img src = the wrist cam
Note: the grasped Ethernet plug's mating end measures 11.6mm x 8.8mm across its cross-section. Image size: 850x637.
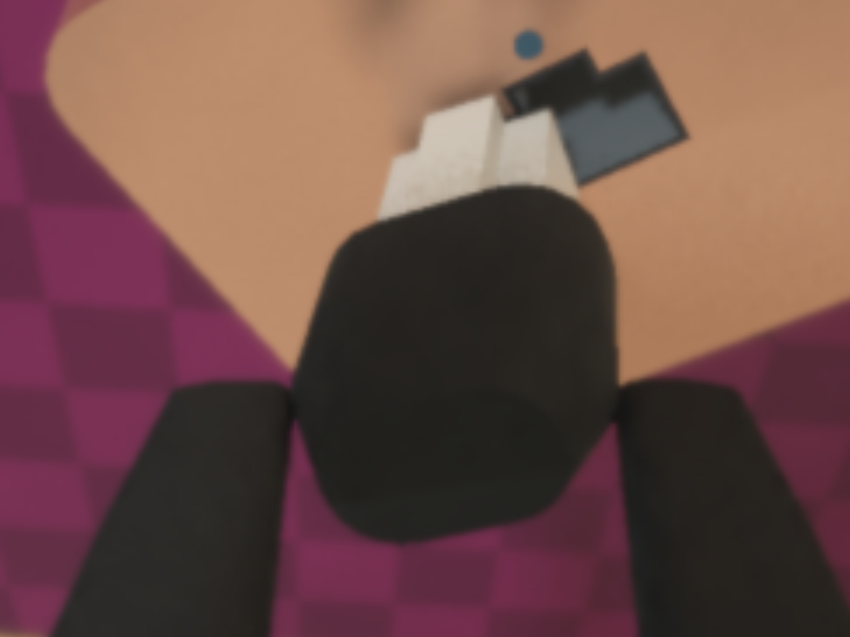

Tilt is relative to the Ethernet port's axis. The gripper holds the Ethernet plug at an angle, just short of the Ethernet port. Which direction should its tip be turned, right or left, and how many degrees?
Left, 4.3 degrees

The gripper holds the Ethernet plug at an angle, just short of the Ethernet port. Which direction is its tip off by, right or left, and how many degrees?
Right, 4.3 degrees

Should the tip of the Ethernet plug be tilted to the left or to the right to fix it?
The tip should be tilted to the left.

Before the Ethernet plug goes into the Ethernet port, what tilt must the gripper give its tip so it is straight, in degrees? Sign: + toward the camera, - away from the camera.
+9.9°

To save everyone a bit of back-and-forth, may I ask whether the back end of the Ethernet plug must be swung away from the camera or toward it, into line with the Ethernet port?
Away

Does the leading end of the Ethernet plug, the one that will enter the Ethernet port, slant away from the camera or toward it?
away

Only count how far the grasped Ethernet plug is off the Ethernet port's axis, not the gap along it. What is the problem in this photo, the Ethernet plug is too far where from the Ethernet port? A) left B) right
A

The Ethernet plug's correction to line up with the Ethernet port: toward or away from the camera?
Toward

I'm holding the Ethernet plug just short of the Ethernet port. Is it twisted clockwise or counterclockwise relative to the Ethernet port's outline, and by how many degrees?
Clockwise, 8.8 degrees.
